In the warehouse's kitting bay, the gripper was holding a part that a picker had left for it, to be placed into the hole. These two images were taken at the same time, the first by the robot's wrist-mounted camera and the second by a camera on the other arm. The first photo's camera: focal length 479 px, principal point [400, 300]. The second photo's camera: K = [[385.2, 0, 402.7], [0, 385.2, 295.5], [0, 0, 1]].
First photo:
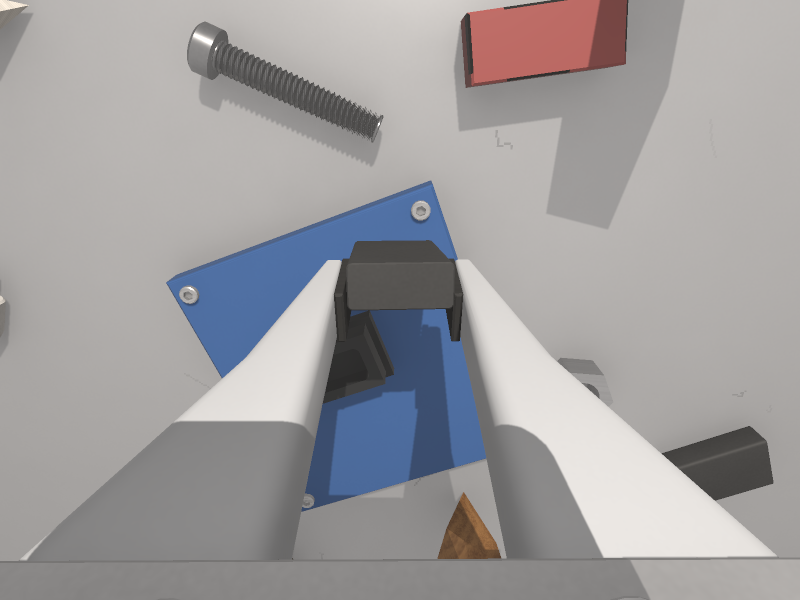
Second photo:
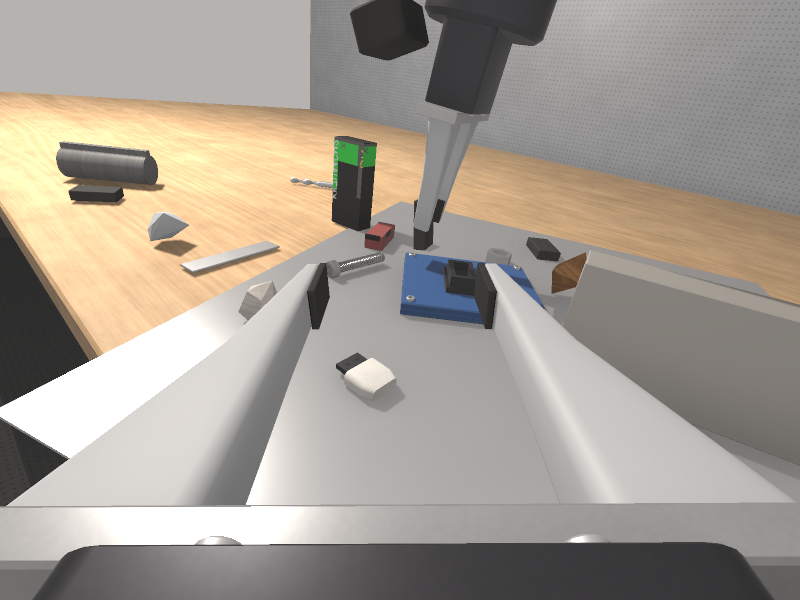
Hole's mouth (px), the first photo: [328, 374]
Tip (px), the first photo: [394, 258]
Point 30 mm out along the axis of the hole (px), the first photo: [311, 440]
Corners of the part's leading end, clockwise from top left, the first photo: [354, 240], [433, 240], [433, 274], [355, 276]
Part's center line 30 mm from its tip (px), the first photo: [399, 280]
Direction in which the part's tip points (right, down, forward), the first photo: [-0.05, -0.24, 0.97]
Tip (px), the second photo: [423, 246]
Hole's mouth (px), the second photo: [462, 269]
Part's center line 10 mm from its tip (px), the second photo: [423, 233]
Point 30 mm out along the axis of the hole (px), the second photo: [470, 227]
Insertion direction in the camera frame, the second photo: [-0.12, 0.87, 0.48]
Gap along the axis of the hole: 1.2 mm
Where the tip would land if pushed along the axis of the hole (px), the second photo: [423, 247]
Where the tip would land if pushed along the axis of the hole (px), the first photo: [394, 256]
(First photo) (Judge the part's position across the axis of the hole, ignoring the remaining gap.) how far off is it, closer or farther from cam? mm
closer, 39.2 mm
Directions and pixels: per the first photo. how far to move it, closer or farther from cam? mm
farther, 39.2 mm
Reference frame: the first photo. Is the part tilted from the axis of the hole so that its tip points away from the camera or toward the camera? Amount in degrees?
Away, 8°
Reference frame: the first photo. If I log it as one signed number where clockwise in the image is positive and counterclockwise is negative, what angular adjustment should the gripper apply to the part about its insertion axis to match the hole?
-20°
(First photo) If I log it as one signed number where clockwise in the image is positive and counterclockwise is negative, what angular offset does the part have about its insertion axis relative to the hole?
20°
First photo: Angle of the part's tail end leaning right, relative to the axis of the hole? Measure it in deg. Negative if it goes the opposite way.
1
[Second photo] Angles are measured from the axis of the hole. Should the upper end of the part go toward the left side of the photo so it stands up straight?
No
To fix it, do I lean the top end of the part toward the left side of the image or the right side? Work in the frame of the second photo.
Right side
